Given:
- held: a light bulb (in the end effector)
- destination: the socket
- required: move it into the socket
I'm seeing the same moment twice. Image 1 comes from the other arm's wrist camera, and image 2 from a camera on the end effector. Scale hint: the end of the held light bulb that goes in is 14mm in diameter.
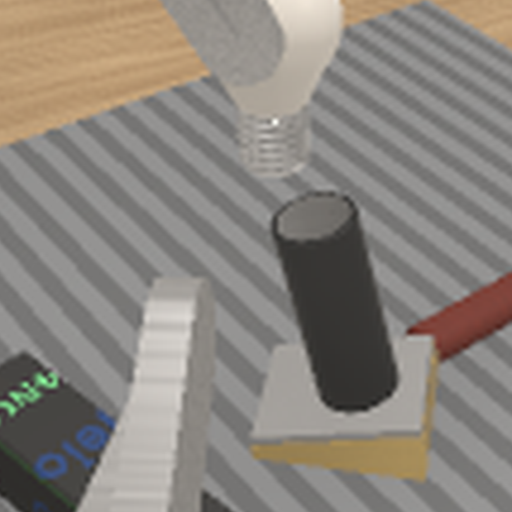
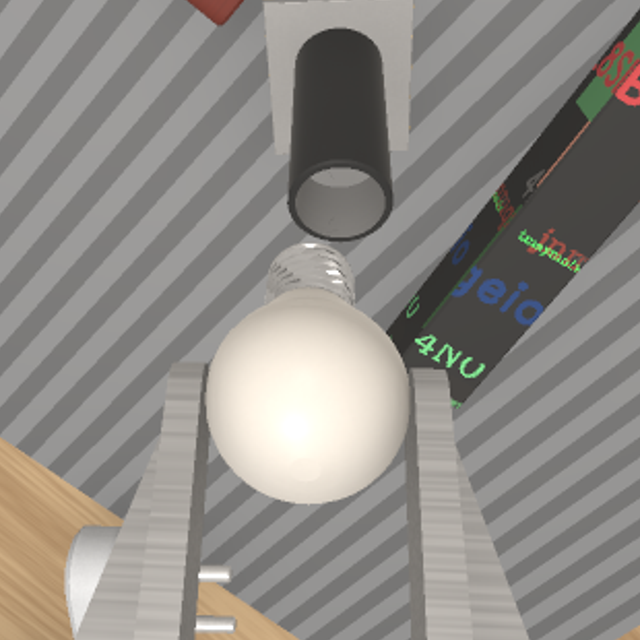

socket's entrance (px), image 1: (313, 217)
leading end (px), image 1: (275, 158)
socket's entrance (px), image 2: (340, 203)
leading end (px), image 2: (310, 277)
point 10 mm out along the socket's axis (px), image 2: (340, 243)
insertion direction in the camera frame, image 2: [0.07, -0.66, 0.75]
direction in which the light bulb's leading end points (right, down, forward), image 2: [0.07, -0.50, 0.86]
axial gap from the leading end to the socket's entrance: 11.1 mm
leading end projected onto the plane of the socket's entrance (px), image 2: (311, 232)
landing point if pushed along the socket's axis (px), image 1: (288, 204)

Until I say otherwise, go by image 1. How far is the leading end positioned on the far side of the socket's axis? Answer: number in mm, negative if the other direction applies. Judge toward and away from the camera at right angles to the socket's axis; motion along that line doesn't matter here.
6.6

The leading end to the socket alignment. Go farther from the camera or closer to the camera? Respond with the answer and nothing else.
closer

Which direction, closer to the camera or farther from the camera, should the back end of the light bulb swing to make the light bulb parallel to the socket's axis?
farther

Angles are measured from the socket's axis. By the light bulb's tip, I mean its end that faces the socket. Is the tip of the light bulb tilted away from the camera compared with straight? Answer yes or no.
yes

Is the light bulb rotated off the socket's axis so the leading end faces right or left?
left

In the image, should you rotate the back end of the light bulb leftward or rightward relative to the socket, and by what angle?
Leftward, 10.4°
